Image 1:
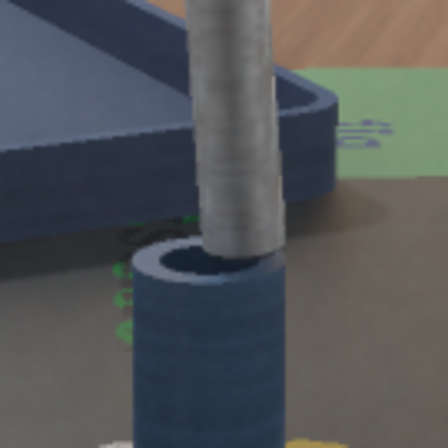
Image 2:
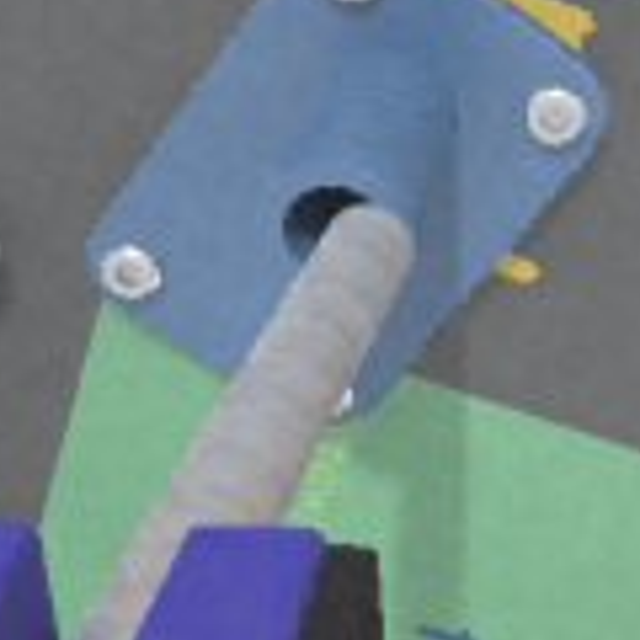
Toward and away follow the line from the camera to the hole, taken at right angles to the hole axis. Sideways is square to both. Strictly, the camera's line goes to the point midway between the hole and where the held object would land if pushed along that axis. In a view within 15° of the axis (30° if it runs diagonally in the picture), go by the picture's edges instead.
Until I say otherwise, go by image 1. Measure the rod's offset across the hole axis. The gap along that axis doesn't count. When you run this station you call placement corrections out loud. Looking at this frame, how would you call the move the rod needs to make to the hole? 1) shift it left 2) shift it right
1
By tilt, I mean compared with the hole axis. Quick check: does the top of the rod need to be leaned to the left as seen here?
No.
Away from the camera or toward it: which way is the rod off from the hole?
away
